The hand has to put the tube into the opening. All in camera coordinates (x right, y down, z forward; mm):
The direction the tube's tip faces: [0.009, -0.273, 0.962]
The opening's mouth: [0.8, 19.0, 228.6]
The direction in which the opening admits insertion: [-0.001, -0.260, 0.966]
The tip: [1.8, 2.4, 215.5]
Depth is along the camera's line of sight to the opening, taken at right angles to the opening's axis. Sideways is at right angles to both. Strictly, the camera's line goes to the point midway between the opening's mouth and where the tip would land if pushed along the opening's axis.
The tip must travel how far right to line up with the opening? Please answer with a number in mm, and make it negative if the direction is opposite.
-1.5
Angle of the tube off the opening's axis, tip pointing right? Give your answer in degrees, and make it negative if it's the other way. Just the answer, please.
+1
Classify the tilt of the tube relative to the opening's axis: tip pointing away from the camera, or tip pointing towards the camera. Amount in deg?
Towards, 1°
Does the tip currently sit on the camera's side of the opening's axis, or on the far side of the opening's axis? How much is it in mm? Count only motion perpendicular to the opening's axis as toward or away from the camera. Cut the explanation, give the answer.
Camera's side, 19.4 mm
